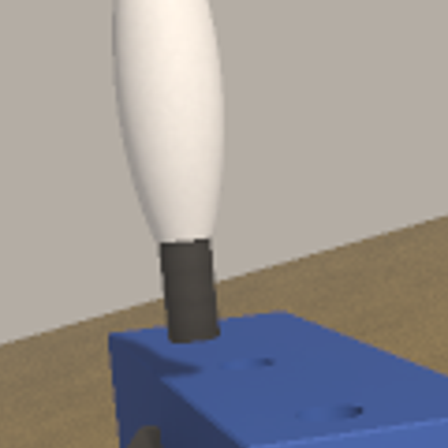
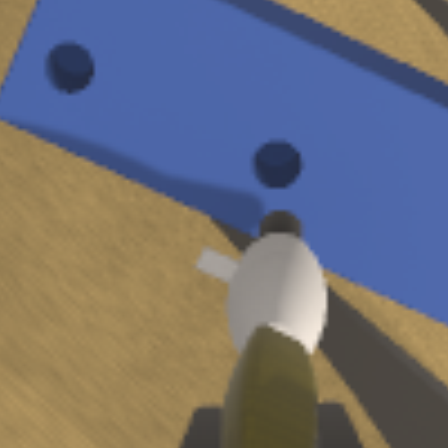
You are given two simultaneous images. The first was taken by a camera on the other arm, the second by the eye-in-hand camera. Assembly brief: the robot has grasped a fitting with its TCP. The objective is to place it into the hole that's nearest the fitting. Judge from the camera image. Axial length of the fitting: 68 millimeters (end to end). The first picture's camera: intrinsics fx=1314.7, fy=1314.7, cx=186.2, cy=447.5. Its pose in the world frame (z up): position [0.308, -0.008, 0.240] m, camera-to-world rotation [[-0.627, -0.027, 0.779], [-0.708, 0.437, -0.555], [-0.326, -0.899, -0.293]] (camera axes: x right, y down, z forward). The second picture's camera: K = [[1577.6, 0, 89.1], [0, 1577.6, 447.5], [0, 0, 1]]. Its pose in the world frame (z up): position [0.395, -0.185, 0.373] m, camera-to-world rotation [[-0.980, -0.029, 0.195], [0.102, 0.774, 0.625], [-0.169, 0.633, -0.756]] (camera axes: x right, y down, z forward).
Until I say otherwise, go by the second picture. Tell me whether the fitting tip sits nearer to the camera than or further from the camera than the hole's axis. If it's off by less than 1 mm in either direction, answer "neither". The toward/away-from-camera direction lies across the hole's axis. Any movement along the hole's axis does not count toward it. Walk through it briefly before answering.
The second picture: leading end at (280, 230), hole at (277, 164)
The first picture: leading end at (194, 339), hole at (246, 364)
Let g be the gap along the axis, d the offset away from the second picture's camera, and s the offset to the right in the second picture
s ≈ 0.0 mm
In the second picture it looks 7.7 mm out along the axis: 0.28 g + 0.96 d = 7.7
In the first picture it looks 2.9 mm out along the axis: 0.98 g - 0.13 d - 0.13 s = 2.9
Solving: g = 3.9 mm, d = 6.9 mm
Final answer: further

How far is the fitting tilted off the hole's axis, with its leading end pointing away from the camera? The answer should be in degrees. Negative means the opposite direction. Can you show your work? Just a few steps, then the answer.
Leading end at (280, 230)
50 mm back along its center line: (271, 397)
If it were straight, that would be at (291, 407)
The difference has a component of 11.8 px nearer to the camera
At about 10.05 px/mm, that's 11.8 / 10.05 = 1.2 mm
Its tail end leans asin(1.2 / 50) = 1° that way, so its leading end points further from the camera
Final answer: 1

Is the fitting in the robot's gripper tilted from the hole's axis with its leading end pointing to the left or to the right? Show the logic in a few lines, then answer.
Leading end at (280, 230)
50 mm back along its center line: (271, 397)
If it were straight, that would be at (291, 407)
The difference has a component of 19.9 px to the left
At about 11.14 px/mm, that's 19.9 / 11.14 = 1.8 mm
Its tail end leans asin(1.8 / 50) = 2° that way, so its leading end points to the right
Final answer: right

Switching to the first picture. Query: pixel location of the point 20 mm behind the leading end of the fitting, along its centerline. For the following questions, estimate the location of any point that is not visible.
(173, 134)

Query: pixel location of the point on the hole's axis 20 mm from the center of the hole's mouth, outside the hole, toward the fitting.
(229, 168)

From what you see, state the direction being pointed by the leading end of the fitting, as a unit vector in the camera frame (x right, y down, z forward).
[0.10, 0.98, 0.20]

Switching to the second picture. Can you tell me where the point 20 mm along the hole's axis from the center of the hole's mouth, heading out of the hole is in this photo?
(280, 217)

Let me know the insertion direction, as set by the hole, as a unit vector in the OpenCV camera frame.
[0.09, -0.44, 0.89]

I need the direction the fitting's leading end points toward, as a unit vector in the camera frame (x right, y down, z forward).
[0.13, -0.42, 0.90]

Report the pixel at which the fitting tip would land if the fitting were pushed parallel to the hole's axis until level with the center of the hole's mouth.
(280, 220)

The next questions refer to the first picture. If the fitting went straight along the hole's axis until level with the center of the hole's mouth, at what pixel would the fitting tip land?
(197, 377)

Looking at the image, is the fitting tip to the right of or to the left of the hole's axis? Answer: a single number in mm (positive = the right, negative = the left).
-5.0

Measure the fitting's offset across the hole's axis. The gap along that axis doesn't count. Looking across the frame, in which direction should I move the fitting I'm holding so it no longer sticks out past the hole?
To the right.
